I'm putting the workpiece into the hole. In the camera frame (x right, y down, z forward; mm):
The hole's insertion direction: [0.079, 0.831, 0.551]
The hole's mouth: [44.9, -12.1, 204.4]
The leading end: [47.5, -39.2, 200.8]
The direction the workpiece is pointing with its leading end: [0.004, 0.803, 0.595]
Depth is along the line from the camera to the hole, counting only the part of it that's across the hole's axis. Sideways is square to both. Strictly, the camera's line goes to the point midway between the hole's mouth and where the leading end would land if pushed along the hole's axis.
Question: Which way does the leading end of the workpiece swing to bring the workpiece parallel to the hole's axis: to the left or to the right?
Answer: Right
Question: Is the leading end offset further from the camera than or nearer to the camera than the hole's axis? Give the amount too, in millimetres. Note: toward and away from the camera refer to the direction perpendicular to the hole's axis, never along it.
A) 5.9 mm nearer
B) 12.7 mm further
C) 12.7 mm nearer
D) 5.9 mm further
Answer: B
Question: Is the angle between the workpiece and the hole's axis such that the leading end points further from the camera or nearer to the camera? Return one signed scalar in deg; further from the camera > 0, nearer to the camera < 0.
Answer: +2
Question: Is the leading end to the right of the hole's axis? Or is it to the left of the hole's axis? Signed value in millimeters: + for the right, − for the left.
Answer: +1.9
